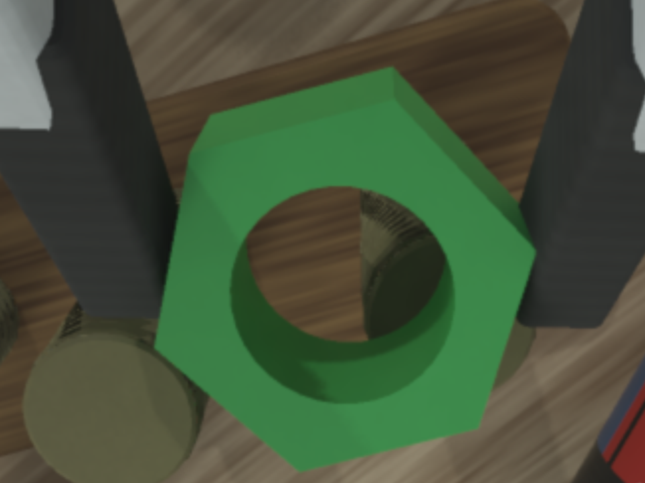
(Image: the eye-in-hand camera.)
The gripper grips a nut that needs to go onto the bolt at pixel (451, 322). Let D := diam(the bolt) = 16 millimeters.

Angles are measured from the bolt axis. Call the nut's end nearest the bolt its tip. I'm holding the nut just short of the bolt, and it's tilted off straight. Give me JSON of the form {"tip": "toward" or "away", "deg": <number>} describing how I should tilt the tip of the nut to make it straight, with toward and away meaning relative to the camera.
{"tip": "away", "deg": 2}
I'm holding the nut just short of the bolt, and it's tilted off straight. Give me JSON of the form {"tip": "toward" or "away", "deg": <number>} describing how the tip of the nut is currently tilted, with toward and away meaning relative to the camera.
{"tip": "toward", "deg": 2}
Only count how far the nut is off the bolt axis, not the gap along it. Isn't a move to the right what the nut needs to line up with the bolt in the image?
Yes
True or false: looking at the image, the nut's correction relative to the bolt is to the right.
True
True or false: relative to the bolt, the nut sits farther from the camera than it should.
False
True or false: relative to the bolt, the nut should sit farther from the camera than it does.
True
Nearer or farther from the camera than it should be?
nearer
